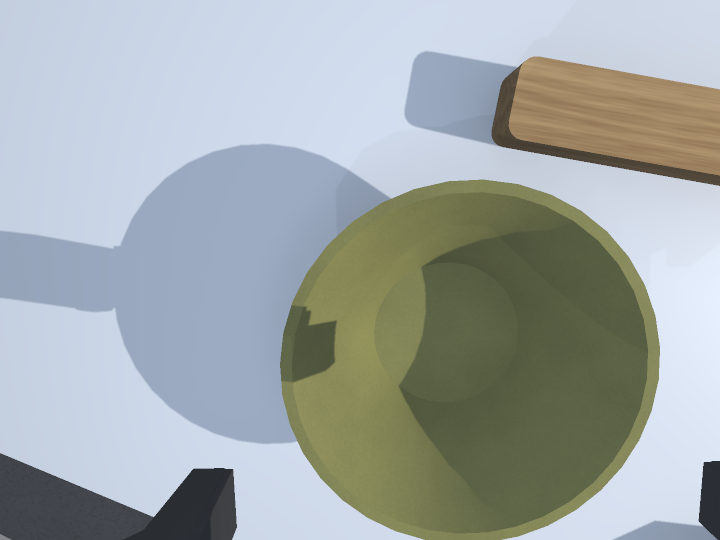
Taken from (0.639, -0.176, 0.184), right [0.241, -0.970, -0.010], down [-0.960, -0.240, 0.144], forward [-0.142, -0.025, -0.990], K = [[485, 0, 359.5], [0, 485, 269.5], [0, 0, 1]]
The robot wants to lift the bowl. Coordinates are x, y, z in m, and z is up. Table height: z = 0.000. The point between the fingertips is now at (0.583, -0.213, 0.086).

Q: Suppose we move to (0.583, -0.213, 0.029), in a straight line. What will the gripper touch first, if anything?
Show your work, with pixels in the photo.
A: Path of the gripper's tip: (466, 494) to (430, 391)
Height above the table: 0.086 m to 0.029 m
After 0.041 m, a finger hits the bowl at (628, 430).
Answer: The bowl

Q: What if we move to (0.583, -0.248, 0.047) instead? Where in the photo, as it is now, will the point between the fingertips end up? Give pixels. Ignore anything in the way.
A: (553, 443)

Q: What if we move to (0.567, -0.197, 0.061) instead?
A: (376, 477)

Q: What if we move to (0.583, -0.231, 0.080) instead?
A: (538, 498)

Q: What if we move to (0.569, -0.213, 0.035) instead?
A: (421, 439)
